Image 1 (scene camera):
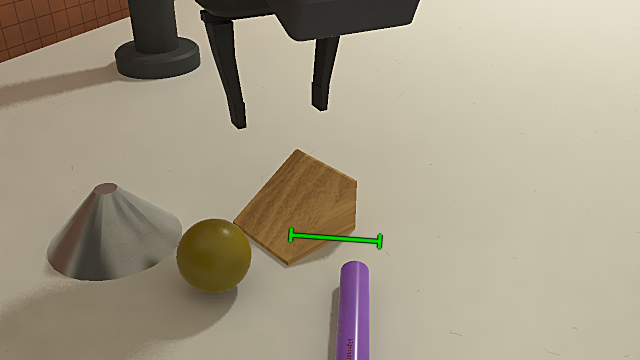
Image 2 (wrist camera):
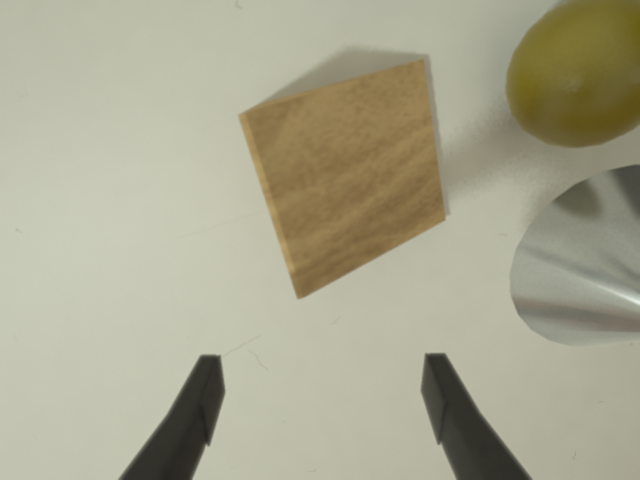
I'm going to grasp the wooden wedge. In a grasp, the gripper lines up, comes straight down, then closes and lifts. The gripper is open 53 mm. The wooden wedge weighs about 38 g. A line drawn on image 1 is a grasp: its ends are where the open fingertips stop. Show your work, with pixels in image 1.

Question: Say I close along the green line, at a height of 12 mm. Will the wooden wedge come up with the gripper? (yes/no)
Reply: Open fingertips: (290, 234) and (379, 241)
Way in: a finger hits the wooden wedge at (292, 228).
Answer: no
